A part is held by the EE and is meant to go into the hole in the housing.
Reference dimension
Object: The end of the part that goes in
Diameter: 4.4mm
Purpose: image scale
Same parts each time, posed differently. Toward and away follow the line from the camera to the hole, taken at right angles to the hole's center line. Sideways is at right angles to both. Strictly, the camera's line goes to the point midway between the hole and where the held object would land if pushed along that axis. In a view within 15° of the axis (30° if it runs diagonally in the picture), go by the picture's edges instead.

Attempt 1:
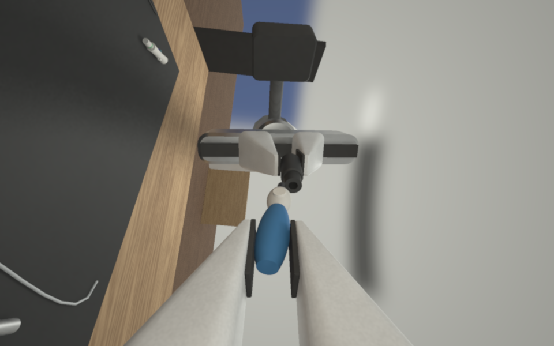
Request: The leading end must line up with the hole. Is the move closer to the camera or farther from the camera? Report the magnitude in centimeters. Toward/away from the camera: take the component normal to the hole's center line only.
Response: farther, 0.59 cm

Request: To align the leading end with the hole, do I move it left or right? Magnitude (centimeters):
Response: right, 0.58 cm
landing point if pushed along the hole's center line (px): [281, 177]

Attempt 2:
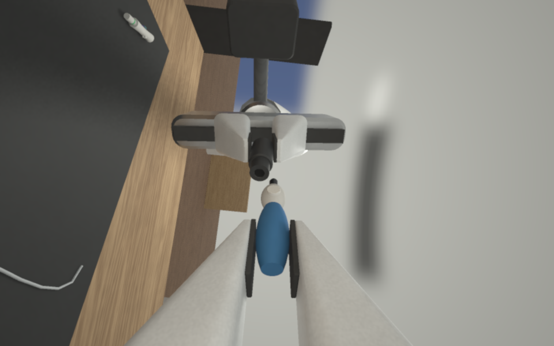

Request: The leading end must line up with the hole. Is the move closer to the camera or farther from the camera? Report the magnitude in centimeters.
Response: closer, 0.38 cm

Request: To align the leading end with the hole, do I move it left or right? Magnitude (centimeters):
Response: left, 0.75 cm
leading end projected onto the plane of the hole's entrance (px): [273, 180]

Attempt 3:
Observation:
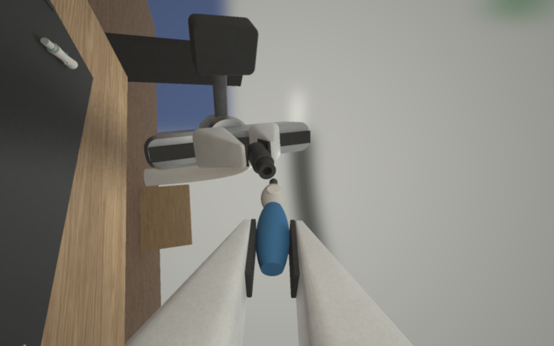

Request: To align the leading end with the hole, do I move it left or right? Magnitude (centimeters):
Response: left, 0.03 cm
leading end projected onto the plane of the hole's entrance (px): [267, 171]

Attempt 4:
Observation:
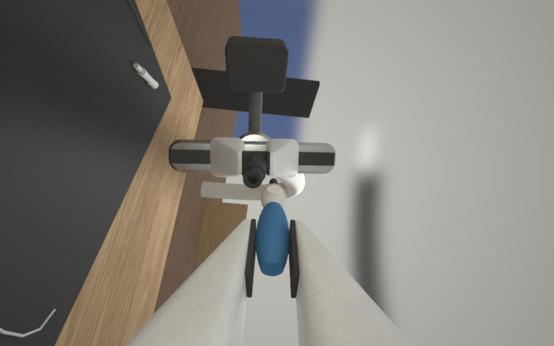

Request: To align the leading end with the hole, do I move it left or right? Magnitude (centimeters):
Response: left, 1.07 cm
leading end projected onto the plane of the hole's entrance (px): [273, 180]

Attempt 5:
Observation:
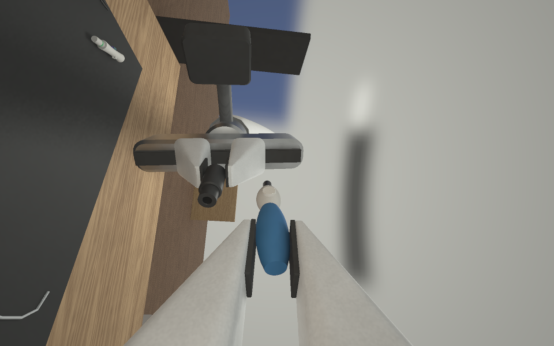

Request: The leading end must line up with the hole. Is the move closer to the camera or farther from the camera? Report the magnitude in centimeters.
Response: farther, 1.72 cm

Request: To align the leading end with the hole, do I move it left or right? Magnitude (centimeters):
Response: left, 2.89 cm
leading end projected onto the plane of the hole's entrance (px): [267, 182]

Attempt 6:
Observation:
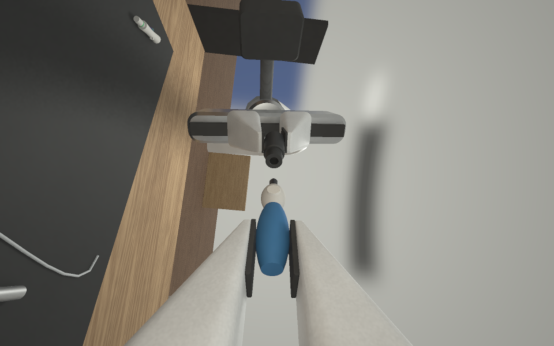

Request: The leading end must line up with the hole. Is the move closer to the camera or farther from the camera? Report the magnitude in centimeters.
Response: 0.00 cm

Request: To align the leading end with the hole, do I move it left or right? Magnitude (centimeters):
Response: 0.00 cm
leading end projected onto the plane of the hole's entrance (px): [273, 161]

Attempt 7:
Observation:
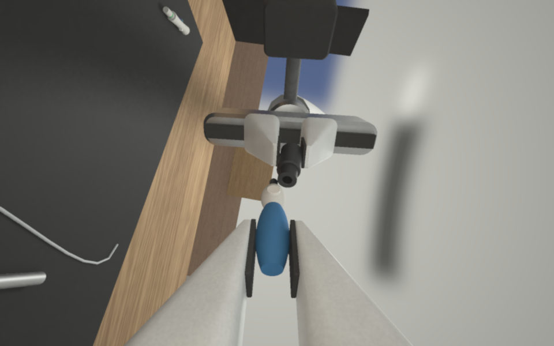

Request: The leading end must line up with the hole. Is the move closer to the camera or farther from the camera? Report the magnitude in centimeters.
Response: closer, 0.16 cm

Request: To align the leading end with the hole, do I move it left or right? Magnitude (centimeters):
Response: right, 0.66 cm
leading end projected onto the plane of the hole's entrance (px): [273, 180]

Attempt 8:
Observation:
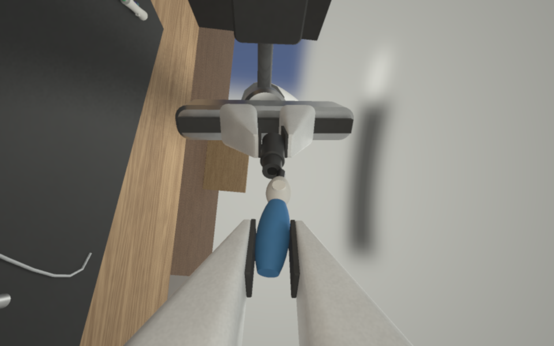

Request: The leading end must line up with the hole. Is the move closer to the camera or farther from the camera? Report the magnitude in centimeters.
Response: farther, 0.05 cm

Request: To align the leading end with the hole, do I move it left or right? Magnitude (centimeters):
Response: left, 0.46 cm
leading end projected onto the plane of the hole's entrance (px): [281, 170]
